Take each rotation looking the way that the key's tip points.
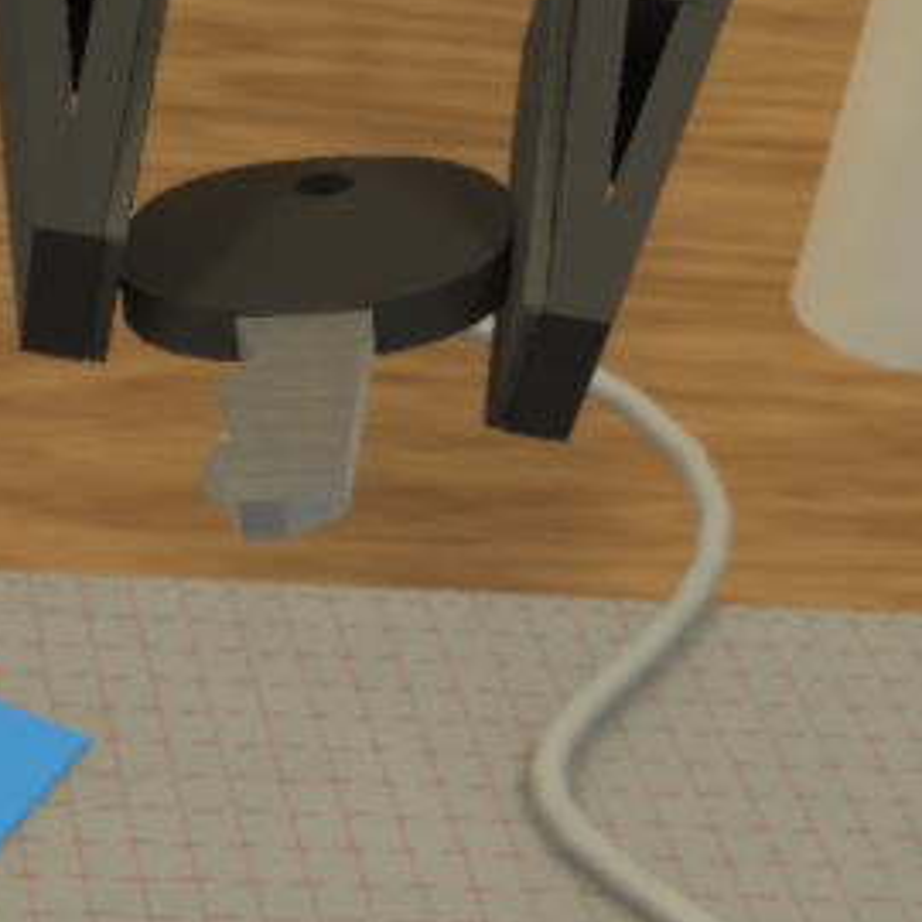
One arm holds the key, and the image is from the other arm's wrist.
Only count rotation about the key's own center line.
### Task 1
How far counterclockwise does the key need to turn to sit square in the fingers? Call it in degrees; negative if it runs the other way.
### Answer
+15
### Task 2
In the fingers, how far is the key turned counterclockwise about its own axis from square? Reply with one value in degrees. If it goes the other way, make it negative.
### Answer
-15
